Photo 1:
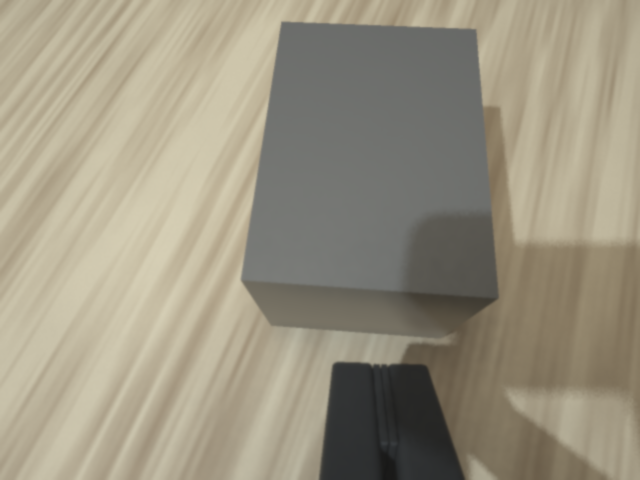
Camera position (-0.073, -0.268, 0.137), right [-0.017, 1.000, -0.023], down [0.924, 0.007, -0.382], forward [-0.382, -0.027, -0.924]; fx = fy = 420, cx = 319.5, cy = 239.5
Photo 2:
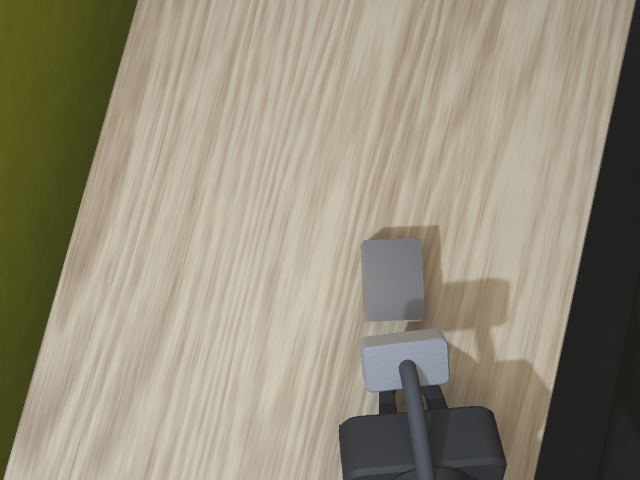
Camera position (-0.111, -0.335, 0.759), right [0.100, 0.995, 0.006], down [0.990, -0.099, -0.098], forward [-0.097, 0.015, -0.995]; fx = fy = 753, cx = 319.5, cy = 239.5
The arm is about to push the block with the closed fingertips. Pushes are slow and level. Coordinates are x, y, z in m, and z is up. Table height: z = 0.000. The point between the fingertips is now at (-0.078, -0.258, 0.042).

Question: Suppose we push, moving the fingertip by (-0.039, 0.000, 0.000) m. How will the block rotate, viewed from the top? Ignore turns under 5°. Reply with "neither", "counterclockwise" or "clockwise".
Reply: neither

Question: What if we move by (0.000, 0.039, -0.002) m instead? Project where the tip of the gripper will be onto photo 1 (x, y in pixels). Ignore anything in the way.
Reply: (560, 392)

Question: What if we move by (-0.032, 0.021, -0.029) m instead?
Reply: (431, 284)

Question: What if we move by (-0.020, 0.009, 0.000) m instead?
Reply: (413, 297)

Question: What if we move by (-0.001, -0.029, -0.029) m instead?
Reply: (261, 387)
